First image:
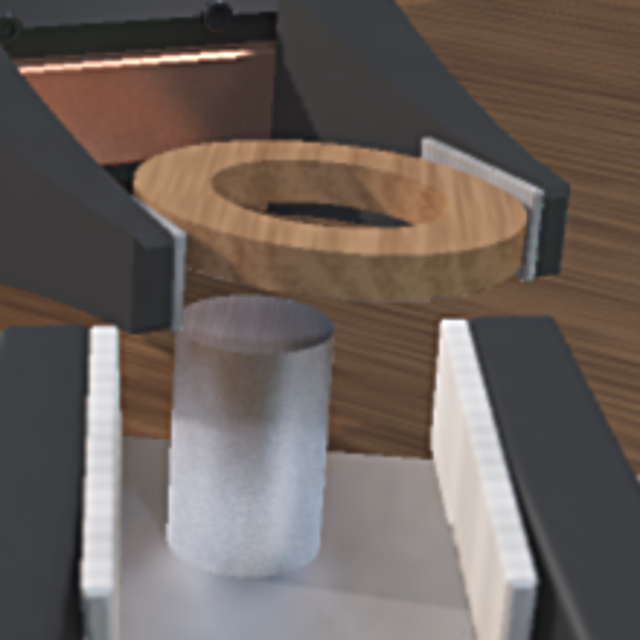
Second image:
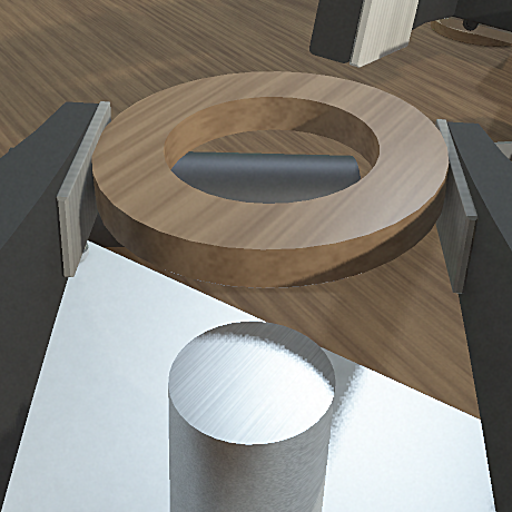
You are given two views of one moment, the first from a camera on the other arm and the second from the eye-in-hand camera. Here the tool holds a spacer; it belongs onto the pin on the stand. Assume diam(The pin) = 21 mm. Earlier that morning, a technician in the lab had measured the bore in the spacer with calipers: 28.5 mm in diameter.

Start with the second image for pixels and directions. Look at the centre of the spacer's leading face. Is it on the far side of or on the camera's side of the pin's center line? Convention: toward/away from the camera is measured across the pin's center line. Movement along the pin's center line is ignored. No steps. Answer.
Far side
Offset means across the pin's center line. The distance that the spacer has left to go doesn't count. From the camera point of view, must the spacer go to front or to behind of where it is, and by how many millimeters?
To front, 18 mm
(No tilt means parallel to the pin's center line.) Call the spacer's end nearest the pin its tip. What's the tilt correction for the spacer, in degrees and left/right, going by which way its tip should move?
3° left
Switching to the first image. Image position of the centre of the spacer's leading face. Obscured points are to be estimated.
(324, 236)
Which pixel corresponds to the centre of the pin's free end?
(255, 323)
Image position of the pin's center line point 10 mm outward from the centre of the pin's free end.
(258, 251)
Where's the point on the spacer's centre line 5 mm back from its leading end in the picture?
(328, 196)
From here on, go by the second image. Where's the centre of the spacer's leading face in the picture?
(272, 179)
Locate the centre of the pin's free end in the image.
(252, 377)
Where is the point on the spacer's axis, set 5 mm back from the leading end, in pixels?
(272, 147)
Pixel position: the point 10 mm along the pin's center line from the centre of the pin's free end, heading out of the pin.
(255, 315)
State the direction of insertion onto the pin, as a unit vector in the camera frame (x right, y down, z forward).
[-0.07, 0.89, 0.45]
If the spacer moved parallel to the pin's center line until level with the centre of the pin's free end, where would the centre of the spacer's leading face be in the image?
(266, 286)
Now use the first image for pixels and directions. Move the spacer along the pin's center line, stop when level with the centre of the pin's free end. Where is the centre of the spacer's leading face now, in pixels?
(315, 375)
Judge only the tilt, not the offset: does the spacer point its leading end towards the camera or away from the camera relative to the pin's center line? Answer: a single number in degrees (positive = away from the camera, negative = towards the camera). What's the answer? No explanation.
-1
